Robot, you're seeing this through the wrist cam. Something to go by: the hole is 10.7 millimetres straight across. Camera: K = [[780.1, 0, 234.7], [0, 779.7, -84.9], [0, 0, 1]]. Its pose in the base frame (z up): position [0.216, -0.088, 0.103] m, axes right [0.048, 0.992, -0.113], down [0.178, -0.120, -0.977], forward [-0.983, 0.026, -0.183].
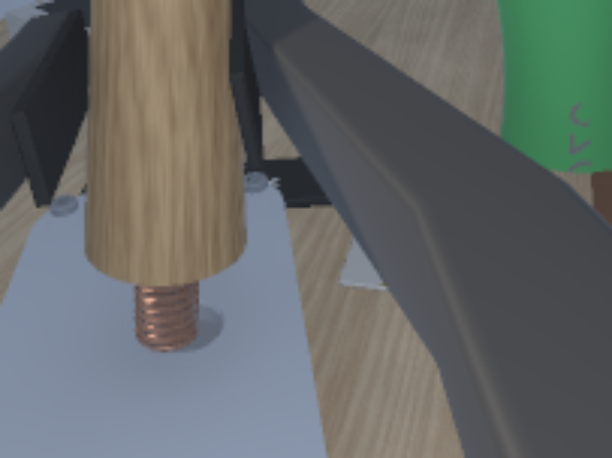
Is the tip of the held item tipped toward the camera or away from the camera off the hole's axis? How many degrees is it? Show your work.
Tip at (167, 332)
30 mm back along its center line: (165, 145)
If it were straight, that would be at (140, 153)
The difference has a component of 5.4 px away from the camera
At about 3.08 px/mm, that's 5.4 / 3.08 = 1.8 mm
Its upper end leans asin(1.8 / 30) = 3° that way, so its tip points toward the camera
=> Toward, 3°
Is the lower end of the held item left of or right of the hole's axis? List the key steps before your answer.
Tip at (167, 332), hole at (187, 324)
Gap along the axis ≈ 0.8 mm
Pushed straight in, it lands at (167, 336)
Its miss has a component of 21.4 px left
Scale that way ≈ 6.5 px/mm
Offset = 21.4 / 6.5 = 3.3 mm
=> Left
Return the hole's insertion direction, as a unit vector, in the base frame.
[0.00, 0.00, -1.00]
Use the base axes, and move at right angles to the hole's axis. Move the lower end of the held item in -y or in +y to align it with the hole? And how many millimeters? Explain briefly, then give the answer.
Move right ≈ 3.3 mm, along [-0.12, 0.99, 0.00]
Move away from the camera ≈ 1.7 mm, along [-0.99, -0.12, 0.00]
y: 3.3 × 0.99 + 1.7 × -0.12 = 3.1 mm
=> +y, 3.1 mm
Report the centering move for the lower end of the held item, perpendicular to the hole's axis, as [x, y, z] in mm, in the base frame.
[-2.1, 3.1, 0.0]
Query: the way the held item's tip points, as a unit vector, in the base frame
[0.07, -0.12, -0.99]
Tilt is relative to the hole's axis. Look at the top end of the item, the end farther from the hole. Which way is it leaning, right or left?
Right
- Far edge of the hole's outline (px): (184, 302)
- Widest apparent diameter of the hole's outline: 69 px
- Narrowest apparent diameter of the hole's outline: 46 px
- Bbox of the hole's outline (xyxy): [153, 301, 221, 349]
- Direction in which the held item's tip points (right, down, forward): [0.00, 0.99, 0.11]
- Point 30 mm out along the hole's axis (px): (162, 148)
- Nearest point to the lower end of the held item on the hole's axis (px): (187, 320)
